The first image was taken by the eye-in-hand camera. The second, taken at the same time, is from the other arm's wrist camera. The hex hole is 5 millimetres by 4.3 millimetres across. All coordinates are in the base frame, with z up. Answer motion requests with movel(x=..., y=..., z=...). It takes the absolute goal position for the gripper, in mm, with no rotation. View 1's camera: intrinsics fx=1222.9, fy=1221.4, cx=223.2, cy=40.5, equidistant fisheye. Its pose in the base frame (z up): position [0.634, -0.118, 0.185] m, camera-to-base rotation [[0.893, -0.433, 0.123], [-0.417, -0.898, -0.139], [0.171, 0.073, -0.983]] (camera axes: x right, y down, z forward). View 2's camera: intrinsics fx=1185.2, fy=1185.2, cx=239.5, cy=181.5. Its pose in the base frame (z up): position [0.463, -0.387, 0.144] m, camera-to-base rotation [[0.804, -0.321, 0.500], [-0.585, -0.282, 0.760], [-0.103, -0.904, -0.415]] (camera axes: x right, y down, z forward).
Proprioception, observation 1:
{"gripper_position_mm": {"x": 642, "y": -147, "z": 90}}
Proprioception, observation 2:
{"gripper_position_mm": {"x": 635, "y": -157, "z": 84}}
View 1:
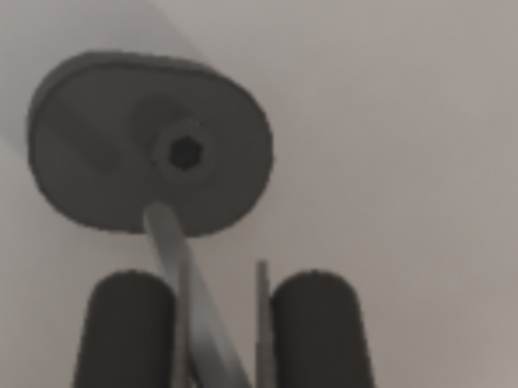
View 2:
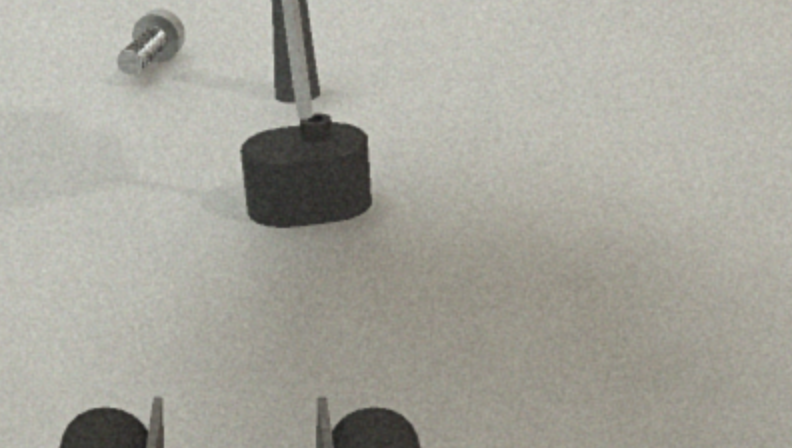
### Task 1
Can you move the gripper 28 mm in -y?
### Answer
movel(x=635, y=-185, z=84)
